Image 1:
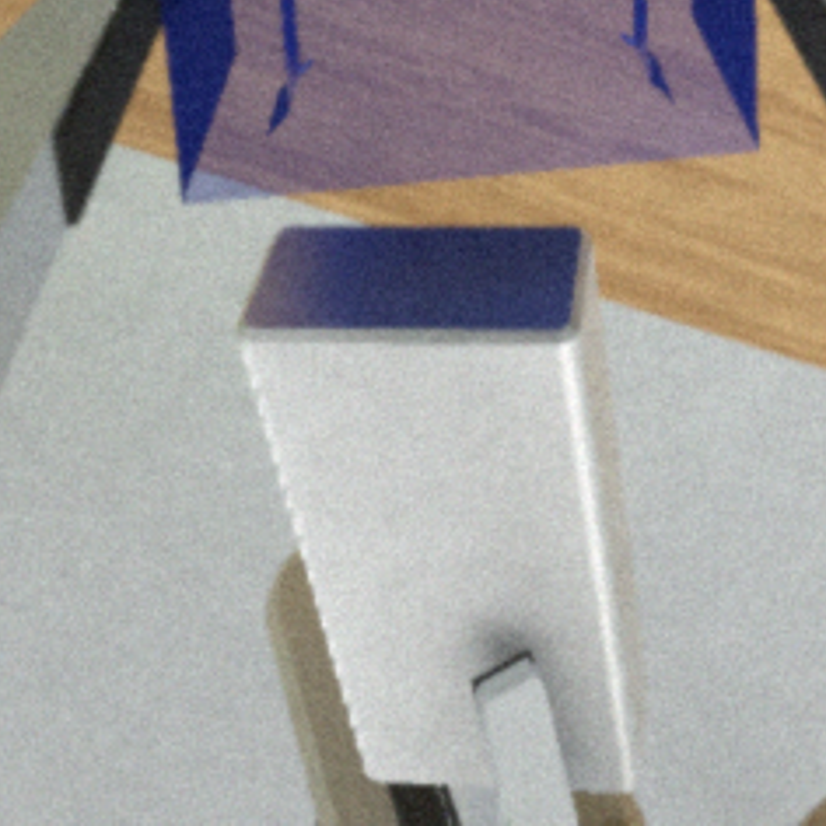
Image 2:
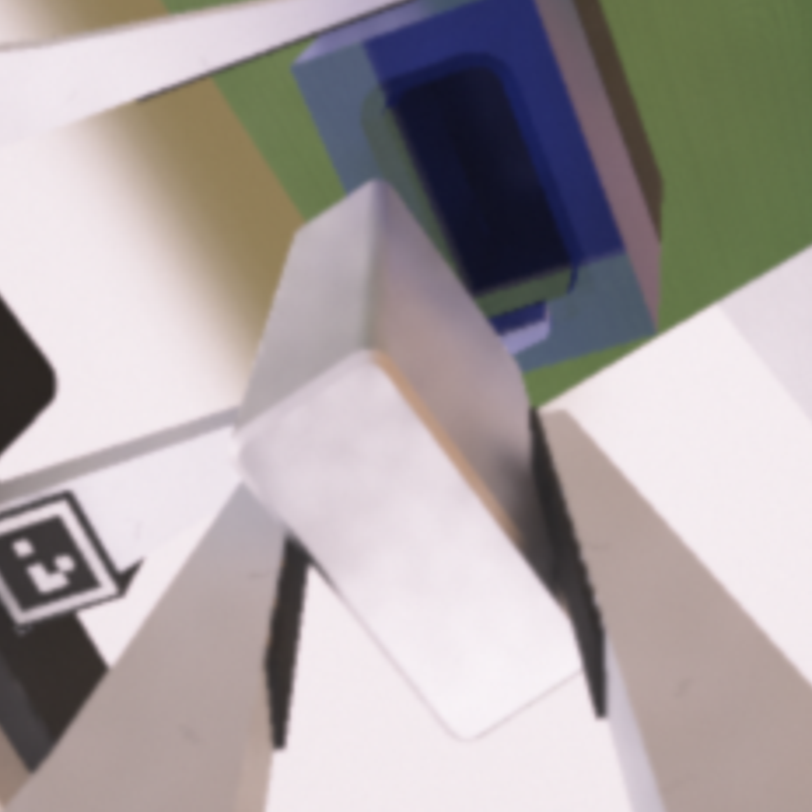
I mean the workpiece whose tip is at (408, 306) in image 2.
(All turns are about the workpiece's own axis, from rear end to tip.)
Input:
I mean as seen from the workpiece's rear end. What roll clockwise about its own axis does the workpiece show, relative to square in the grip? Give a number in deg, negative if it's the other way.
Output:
-31

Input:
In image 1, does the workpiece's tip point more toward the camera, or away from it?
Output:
Toward

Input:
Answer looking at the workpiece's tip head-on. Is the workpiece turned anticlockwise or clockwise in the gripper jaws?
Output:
Clockwise
